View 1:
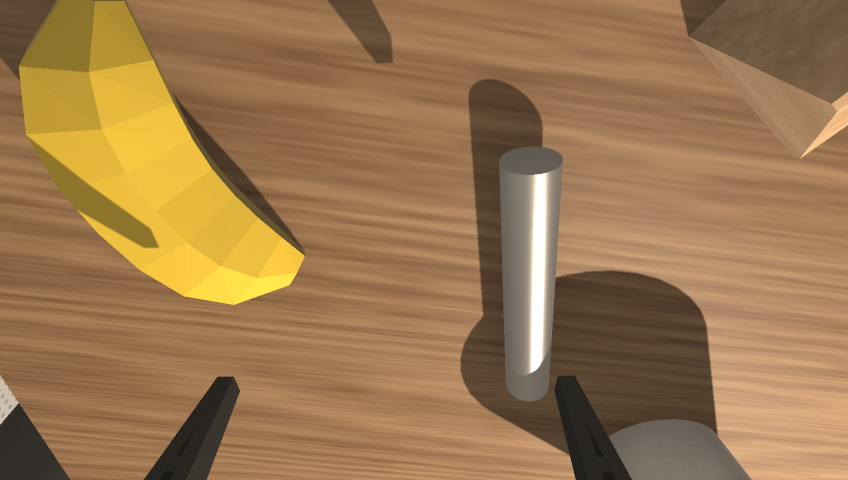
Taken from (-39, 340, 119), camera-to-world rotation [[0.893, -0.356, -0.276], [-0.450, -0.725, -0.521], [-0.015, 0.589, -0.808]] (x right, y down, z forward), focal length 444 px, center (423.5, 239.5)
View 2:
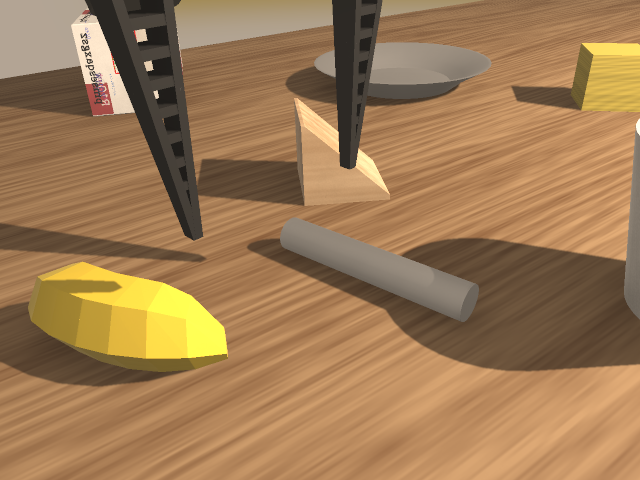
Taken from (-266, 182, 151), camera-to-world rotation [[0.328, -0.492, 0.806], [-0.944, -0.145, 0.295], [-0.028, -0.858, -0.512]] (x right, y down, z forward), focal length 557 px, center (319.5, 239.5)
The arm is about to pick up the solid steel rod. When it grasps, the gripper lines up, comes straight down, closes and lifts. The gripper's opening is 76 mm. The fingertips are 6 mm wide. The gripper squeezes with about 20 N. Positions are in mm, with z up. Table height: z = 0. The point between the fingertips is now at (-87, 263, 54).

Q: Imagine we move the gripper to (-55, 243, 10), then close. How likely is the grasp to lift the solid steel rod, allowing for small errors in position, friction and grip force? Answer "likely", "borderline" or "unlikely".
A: borderline

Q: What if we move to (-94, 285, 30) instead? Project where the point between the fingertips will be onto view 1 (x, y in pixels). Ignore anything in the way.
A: (336, 266)

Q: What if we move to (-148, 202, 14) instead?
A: (345, 422)

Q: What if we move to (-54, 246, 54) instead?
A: (550, 388)

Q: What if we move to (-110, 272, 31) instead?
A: (313, 319)

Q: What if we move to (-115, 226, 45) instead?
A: (374, 447)

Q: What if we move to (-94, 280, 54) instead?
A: (328, 351)
